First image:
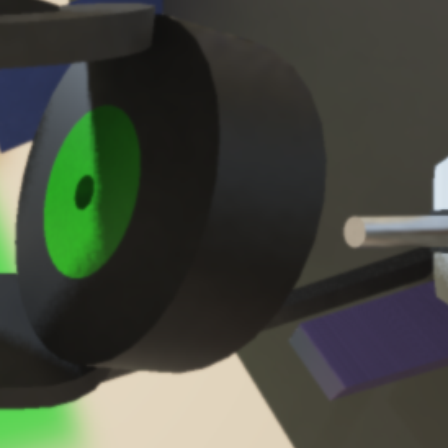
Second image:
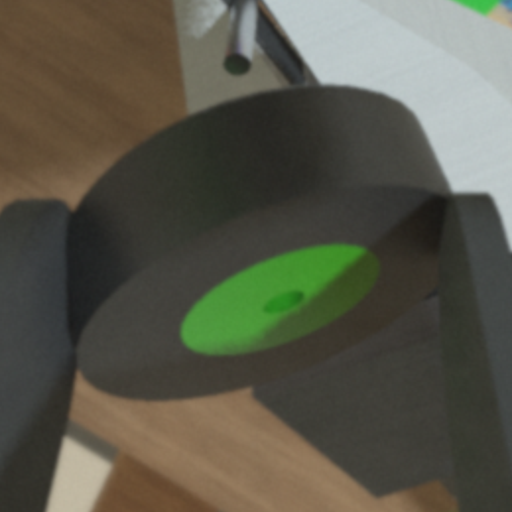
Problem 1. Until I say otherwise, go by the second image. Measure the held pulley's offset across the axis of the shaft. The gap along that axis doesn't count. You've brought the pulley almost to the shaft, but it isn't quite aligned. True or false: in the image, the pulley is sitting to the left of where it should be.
False

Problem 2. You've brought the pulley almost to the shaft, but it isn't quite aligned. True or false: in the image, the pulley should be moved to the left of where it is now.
True

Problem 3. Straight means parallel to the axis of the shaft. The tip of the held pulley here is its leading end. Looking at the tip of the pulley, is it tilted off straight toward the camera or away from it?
Toward

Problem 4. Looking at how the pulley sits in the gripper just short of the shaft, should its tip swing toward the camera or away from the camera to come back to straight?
Its tip should swing 13.5° away from the camera.

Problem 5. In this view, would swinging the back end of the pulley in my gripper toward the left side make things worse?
No

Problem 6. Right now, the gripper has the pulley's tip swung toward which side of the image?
Left

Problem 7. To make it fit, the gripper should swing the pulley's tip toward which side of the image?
Right
